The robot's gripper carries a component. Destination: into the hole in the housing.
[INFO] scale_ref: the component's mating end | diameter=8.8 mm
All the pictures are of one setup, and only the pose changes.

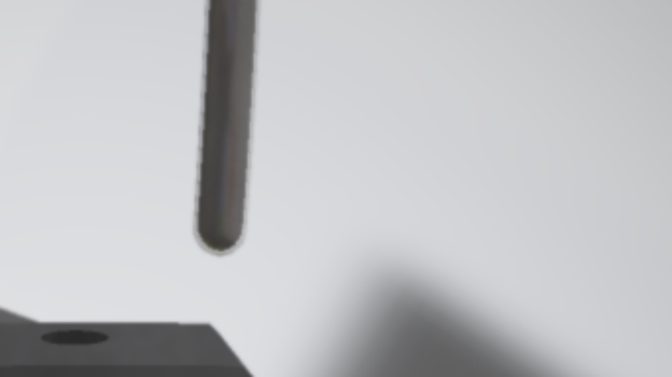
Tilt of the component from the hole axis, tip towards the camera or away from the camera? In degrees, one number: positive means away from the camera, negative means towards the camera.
1

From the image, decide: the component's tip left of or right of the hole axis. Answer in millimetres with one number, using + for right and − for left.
21.7

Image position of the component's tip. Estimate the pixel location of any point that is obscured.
[217, 255]

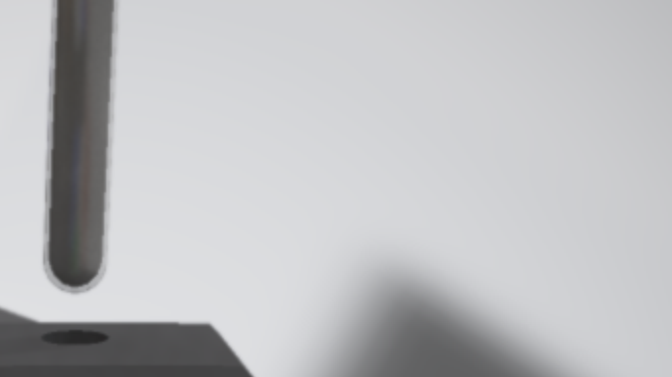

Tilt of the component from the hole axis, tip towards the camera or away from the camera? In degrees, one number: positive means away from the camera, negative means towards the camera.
1

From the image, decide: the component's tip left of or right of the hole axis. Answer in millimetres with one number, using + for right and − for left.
-0.1

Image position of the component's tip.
[74, 292]

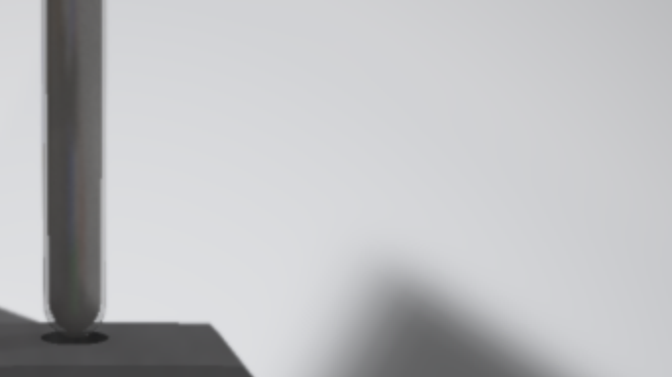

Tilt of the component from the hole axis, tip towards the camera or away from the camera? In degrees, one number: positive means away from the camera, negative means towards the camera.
0

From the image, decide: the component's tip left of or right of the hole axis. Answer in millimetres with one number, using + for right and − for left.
0.0

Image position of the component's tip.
[74, 336]

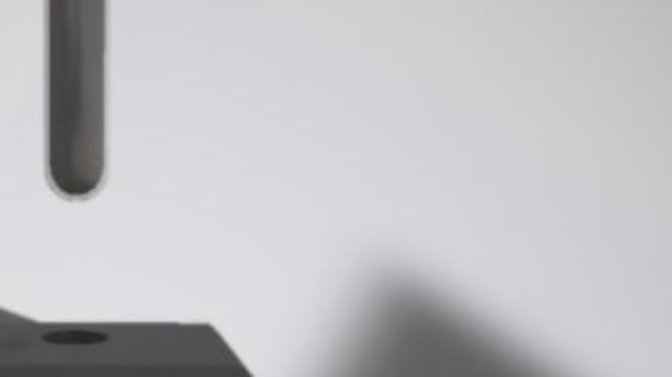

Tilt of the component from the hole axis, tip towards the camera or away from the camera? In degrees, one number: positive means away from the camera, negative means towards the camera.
0

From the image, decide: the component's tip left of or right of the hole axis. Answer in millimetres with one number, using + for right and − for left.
0.3

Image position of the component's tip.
[76, 201]

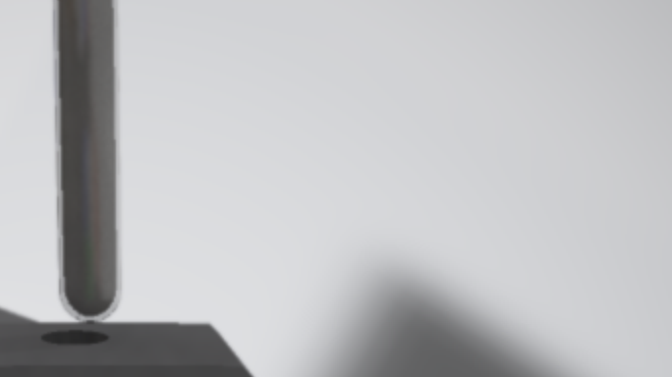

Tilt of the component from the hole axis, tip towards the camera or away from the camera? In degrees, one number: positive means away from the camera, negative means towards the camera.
0

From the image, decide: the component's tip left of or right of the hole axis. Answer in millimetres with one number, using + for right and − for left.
2.3

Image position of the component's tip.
[90, 321]

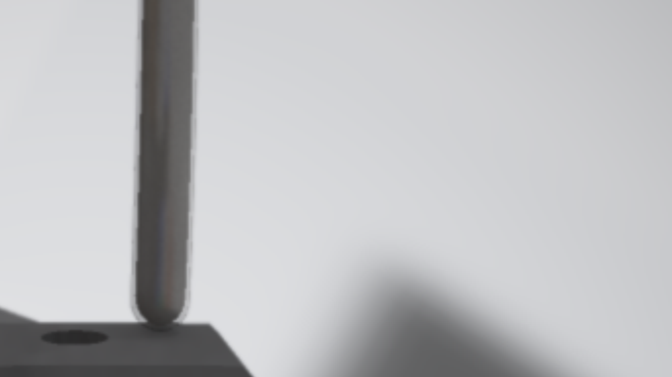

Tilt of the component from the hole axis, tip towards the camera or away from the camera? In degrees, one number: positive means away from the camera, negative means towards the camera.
-4

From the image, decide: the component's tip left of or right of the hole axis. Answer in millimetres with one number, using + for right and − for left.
12.3

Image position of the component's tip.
[159, 330]

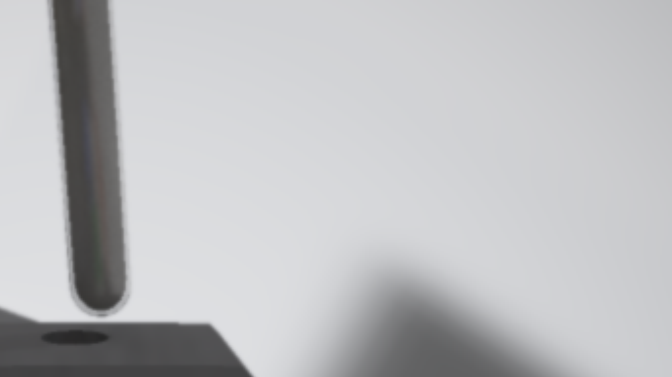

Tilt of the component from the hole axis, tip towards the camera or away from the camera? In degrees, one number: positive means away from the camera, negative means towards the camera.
2

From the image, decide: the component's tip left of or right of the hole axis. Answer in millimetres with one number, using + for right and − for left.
4.0

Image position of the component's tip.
[102, 315]

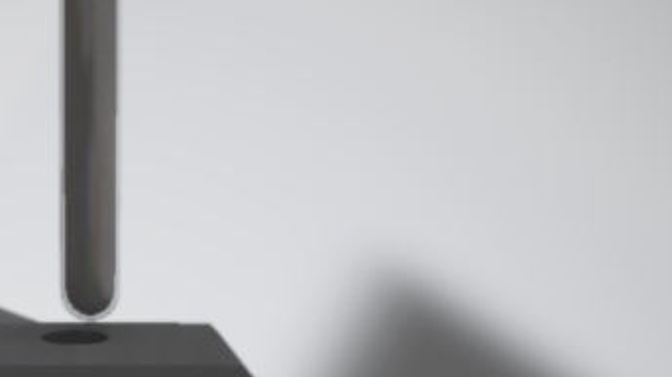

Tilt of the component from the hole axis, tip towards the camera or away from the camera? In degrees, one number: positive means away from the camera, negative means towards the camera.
0

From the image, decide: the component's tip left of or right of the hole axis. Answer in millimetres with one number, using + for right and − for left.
2.2

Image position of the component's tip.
[90, 320]
